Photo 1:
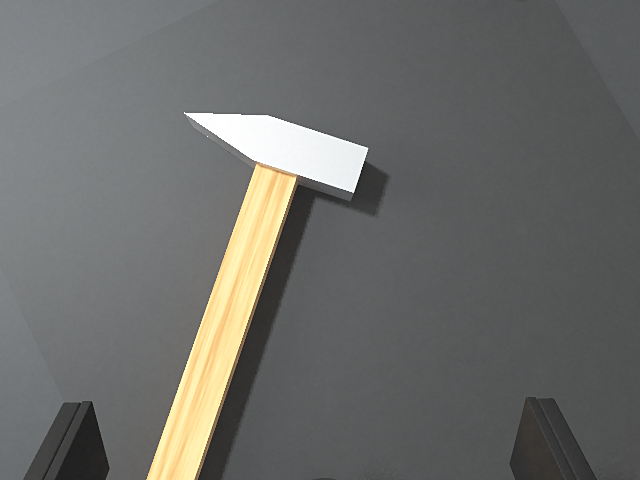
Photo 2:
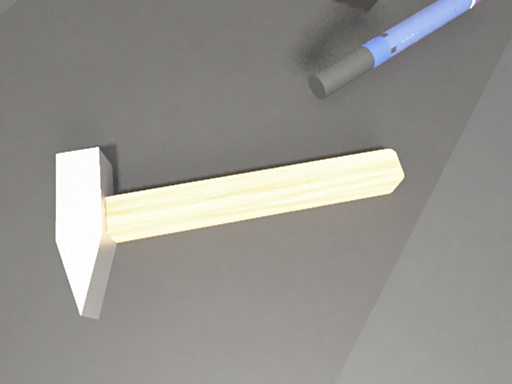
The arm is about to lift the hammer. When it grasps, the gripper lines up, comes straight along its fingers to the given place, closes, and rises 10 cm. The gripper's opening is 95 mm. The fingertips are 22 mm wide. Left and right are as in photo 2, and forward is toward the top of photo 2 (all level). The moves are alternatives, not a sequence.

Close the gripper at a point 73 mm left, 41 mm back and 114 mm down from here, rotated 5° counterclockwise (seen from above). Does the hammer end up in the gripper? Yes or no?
No

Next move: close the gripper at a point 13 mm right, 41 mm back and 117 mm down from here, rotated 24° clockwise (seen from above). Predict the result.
It swings in the fingers, since they grip too far from its center of mass.

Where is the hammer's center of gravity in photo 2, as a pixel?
(106, 214)

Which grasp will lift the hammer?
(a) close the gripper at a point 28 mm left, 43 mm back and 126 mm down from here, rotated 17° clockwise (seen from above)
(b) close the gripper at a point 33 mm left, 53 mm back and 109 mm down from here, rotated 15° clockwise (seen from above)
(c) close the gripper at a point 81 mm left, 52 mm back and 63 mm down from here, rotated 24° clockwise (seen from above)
(a)
